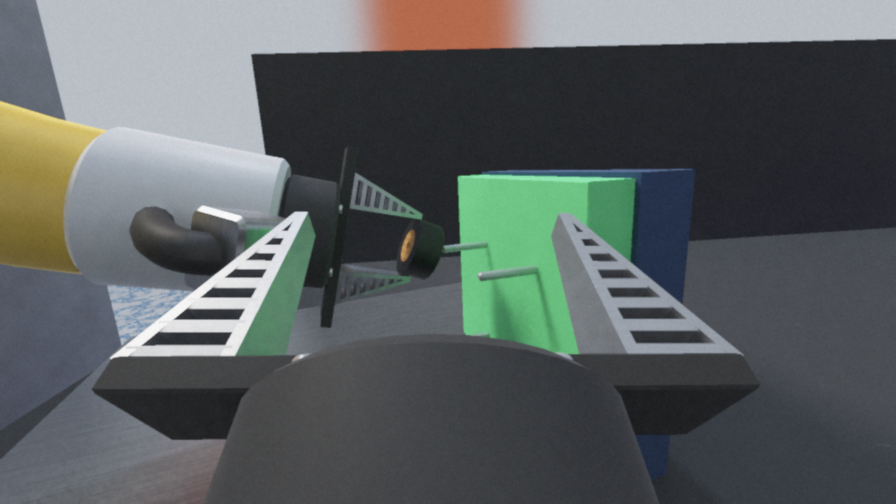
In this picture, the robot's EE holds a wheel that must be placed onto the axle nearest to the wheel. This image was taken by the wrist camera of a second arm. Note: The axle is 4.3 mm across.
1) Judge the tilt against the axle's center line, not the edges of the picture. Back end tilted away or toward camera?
toward
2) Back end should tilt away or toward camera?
away
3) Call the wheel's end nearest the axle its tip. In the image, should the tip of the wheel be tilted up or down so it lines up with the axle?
up
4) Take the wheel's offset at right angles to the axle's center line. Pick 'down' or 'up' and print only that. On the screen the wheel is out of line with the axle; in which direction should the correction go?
up
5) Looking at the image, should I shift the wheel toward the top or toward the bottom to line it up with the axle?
Shift it toward the top of the image.
